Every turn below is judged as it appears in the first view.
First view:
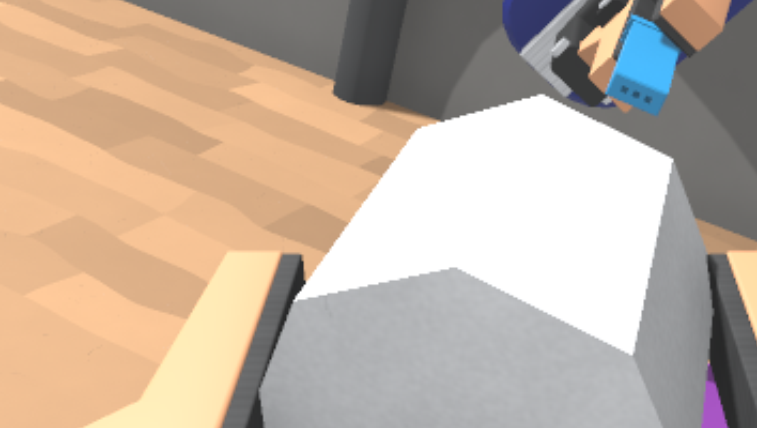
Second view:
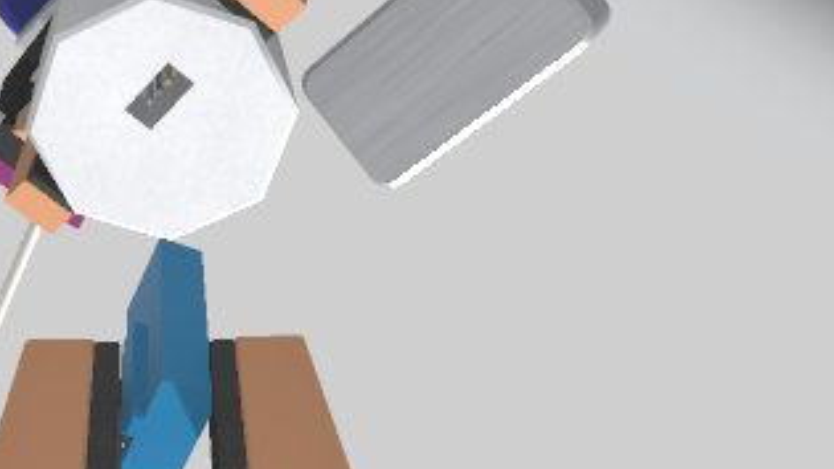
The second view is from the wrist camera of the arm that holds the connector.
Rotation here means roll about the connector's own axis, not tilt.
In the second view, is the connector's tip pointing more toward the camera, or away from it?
Away
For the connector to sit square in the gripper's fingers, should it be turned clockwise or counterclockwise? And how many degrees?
Clockwise, 22°
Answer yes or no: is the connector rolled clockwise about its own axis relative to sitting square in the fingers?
No
